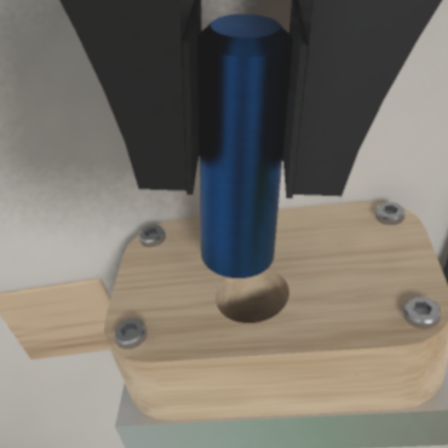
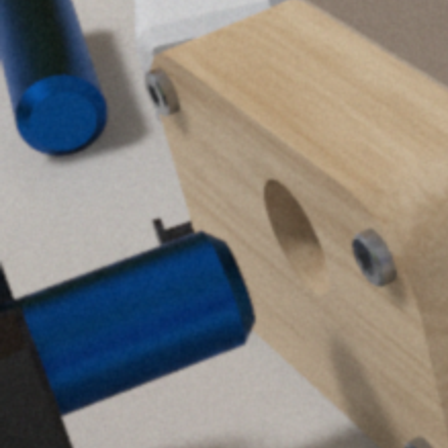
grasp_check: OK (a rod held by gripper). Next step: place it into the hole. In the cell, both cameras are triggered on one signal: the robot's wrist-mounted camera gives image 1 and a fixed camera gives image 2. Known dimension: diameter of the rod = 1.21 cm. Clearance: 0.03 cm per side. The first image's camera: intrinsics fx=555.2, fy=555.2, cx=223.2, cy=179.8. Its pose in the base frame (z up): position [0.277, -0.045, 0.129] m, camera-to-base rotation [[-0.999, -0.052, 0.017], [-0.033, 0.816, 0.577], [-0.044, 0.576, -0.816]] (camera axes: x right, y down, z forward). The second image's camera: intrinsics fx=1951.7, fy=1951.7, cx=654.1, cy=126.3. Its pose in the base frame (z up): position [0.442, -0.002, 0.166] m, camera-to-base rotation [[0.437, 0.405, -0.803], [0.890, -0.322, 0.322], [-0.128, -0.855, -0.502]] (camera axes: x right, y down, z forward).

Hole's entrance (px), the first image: (252, 294)
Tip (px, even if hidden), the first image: (237, 259)
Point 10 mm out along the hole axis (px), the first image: (244, 251)
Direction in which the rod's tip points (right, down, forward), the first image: [-0.01, 0.82, 0.57]
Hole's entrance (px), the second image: (295, 236)
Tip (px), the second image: (239, 281)
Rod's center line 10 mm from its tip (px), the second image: (141, 318)
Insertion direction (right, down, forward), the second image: [0.79, -0.39, 0.47]
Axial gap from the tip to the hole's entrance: 7 mm
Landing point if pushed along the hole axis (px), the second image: (305, 249)
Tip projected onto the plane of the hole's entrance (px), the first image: (243, 291)

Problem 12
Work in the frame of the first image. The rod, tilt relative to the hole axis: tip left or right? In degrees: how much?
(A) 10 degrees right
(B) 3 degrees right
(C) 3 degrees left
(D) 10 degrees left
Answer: D

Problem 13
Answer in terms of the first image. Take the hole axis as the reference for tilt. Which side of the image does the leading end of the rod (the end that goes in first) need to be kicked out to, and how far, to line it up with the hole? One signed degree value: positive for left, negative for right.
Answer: -10°

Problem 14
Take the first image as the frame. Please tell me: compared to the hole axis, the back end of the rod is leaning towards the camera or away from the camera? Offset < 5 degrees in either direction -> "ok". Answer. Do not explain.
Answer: ok

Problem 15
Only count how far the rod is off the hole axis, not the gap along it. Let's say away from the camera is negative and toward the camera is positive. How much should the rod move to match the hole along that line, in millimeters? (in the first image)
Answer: +1 mm

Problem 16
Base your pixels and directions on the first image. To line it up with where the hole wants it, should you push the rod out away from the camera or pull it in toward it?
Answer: Pull in

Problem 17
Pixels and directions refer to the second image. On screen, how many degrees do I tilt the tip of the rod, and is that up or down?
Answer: 5°, up

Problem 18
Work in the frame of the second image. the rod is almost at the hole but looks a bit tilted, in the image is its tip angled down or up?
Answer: its tip is angled down.
